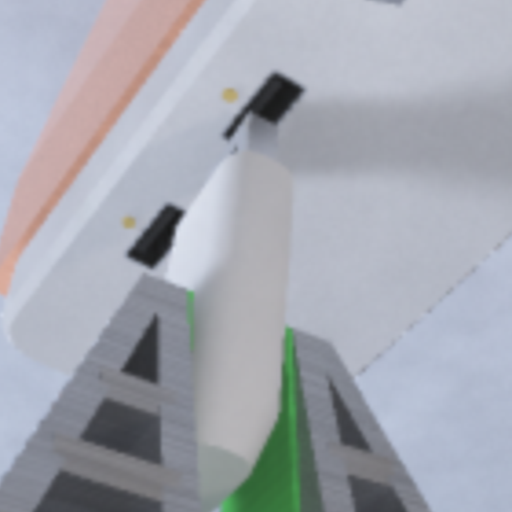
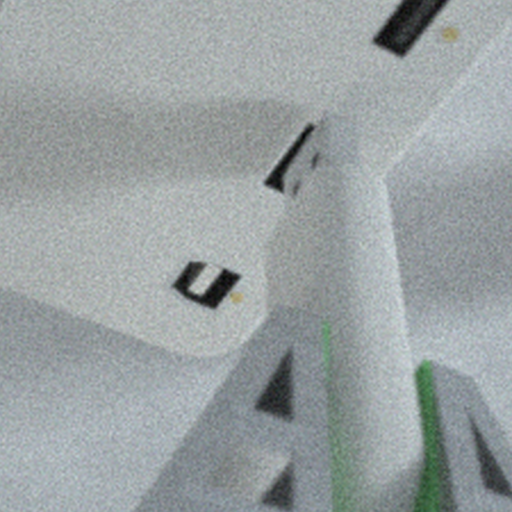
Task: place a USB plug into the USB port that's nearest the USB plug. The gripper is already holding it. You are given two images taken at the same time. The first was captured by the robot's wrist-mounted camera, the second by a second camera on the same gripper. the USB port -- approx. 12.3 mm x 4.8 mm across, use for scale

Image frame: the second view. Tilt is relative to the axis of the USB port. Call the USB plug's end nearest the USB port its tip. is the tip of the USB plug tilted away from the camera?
no
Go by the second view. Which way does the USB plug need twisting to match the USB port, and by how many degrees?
Clockwise, 4.3°
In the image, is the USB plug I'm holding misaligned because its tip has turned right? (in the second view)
No
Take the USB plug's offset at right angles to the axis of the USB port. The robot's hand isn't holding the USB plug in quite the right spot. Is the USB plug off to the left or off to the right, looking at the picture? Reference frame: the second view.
It's off to the right.
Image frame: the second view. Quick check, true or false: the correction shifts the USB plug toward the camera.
False
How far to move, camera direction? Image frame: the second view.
4 mm away from the camera.
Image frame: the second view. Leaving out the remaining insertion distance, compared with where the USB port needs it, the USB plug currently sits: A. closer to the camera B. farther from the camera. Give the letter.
A
